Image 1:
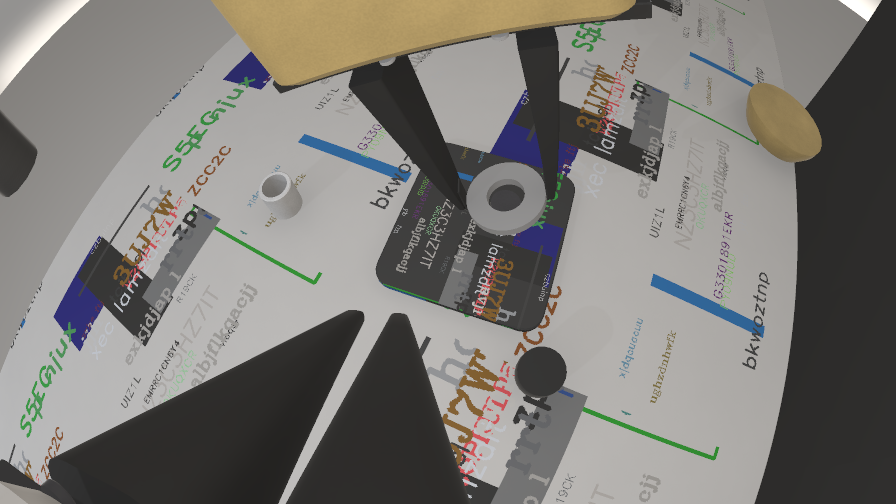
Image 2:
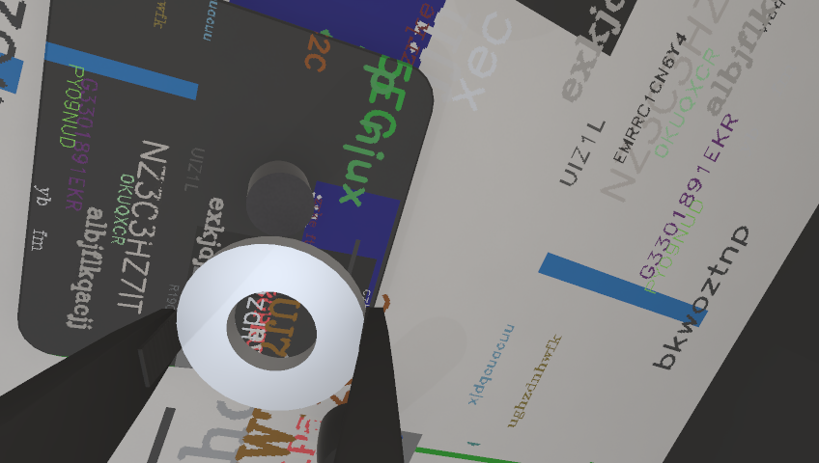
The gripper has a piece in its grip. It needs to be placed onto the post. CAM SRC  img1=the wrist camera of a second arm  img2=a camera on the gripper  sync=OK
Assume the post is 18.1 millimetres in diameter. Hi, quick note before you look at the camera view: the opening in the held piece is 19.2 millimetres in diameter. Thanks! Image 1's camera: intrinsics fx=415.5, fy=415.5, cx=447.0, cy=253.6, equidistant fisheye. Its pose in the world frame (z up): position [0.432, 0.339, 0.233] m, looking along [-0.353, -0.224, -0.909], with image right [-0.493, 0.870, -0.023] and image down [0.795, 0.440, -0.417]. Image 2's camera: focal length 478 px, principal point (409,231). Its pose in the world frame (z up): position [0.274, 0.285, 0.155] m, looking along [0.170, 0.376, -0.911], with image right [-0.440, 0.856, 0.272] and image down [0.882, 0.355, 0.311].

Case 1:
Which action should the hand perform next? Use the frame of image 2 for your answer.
Tilt the piece's back end 16° to the right, pivoting on its leading end. Move the piece 2.6 mm to the right and 18.1 mm nearer to the camera. Then guide it straight on.
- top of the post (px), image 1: (506,202)
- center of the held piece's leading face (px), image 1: (507,200)
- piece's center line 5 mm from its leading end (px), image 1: (505,194)
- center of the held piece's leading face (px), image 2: (278,320)
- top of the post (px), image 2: (281,205)
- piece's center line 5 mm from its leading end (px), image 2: (271,332)
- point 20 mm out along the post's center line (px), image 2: (283,227)
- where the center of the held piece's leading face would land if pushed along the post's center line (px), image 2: (275,267)
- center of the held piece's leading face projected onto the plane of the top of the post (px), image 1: (501,229)
